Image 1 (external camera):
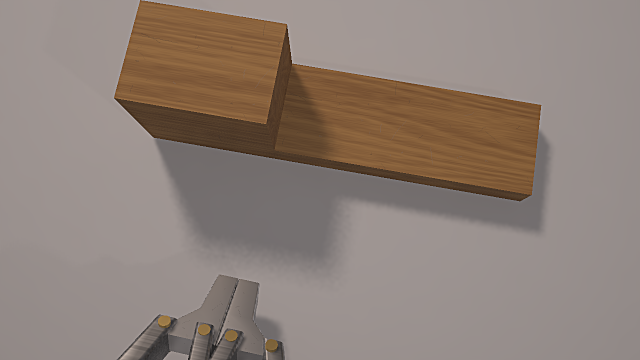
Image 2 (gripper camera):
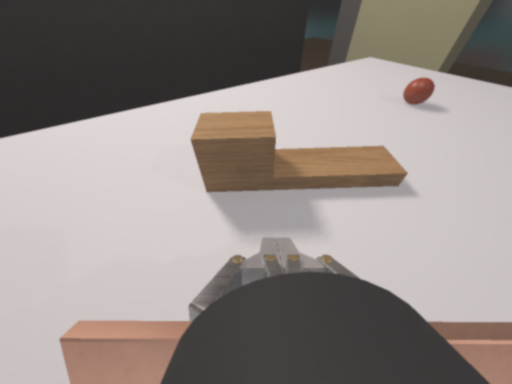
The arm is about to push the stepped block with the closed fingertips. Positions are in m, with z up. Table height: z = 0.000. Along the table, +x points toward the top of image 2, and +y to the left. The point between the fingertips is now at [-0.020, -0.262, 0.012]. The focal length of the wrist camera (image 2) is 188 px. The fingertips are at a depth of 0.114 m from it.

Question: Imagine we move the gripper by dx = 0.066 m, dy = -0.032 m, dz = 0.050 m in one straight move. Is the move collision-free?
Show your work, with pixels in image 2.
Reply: Path of the gripper's tip: [276, 246] to [322, 115]
Height above the table: 0.012 m to 0.062 m
Nothing is in the way.
Answer: Yes.

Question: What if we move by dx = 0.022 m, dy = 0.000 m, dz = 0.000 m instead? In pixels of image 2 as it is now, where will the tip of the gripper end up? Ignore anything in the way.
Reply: [273, 216]
